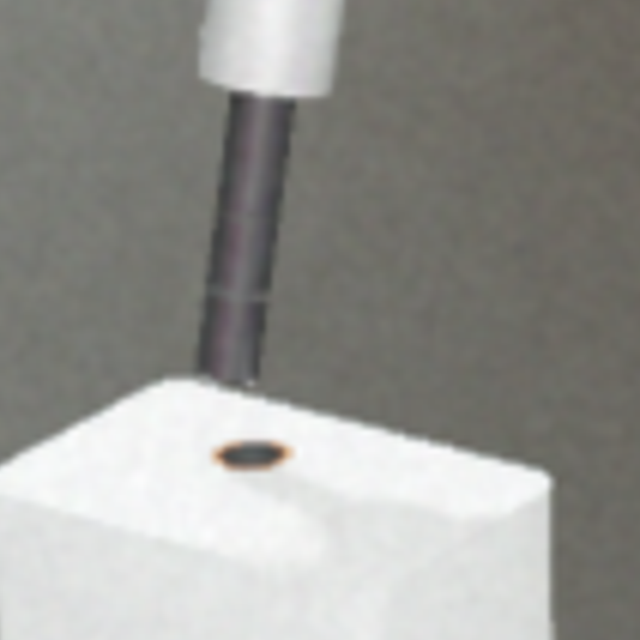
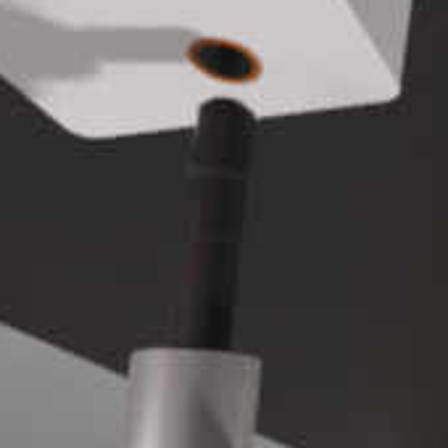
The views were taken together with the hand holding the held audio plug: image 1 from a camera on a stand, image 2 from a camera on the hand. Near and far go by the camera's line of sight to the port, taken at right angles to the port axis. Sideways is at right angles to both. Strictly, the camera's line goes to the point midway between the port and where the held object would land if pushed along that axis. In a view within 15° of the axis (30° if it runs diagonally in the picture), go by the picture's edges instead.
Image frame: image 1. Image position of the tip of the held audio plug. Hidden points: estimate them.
[225, 383]

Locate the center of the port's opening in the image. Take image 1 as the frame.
[251, 454]

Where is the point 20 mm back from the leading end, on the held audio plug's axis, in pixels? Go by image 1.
[251, 183]

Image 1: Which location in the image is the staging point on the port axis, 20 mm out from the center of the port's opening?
[242, 264]

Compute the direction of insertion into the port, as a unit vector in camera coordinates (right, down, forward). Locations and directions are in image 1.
[0.05, 0.87, 0.49]

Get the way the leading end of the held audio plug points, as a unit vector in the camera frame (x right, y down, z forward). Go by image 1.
[-0.12, 0.93, 0.35]

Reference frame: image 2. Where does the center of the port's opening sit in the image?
[225, 61]

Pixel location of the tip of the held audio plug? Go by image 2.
[227, 104]

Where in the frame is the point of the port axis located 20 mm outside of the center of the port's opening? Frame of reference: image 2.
[190, 201]

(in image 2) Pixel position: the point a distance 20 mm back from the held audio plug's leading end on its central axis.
[208, 269]

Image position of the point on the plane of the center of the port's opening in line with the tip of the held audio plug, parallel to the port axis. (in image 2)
[239, 55]

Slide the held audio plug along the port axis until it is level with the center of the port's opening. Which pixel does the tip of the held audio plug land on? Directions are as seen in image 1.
[228, 452]

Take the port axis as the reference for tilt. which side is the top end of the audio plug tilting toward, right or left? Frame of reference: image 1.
right

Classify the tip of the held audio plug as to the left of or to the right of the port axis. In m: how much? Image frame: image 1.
0.002 m left

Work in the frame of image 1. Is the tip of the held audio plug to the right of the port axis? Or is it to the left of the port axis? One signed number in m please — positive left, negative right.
0.002

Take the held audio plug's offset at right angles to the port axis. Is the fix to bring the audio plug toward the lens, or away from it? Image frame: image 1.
Toward the lens, 1 mm.

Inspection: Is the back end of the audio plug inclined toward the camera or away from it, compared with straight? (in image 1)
The back end is inclined 8.5° away from the camera.

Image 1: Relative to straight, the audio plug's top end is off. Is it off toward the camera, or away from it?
away
